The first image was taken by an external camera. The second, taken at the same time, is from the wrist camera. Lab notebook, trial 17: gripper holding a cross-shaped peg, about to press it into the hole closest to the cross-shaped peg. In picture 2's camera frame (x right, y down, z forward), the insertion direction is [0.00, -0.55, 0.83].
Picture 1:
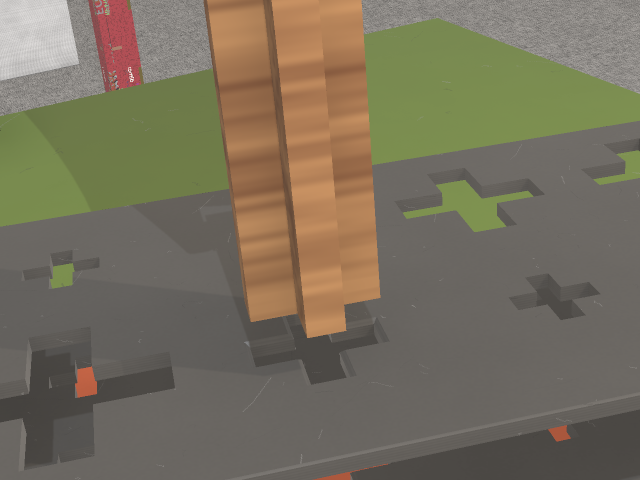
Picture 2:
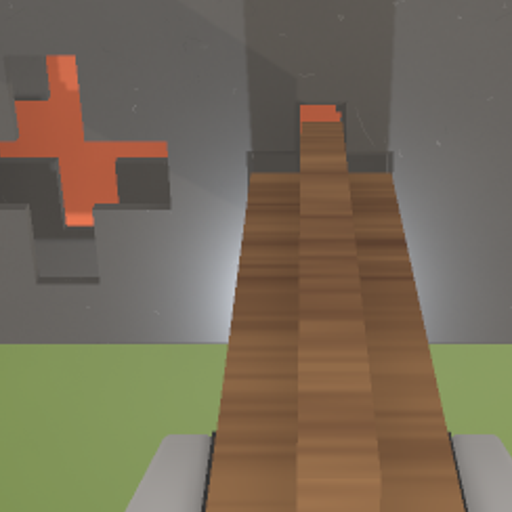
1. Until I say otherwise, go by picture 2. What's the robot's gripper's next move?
It's lined up and straight, so slide it straight in.
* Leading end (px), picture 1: [312, 300]
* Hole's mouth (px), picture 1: [316, 341]
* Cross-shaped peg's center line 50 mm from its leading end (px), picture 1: [287, 53]
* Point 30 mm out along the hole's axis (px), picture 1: [302, 207]
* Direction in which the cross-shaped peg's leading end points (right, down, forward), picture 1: [0.08, 0.88, 0.46]
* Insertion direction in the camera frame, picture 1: [0.08, 0.88, 0.46]
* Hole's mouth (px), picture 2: [320, 176]
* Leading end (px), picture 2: [320, 192]
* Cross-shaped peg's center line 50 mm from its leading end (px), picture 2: [325, 302]
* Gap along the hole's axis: 10 mm
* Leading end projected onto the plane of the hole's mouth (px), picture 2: [320, 176]
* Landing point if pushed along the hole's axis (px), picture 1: [316, 341]
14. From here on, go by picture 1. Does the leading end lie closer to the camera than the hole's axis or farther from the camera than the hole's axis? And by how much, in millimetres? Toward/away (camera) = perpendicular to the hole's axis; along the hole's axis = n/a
0 mm
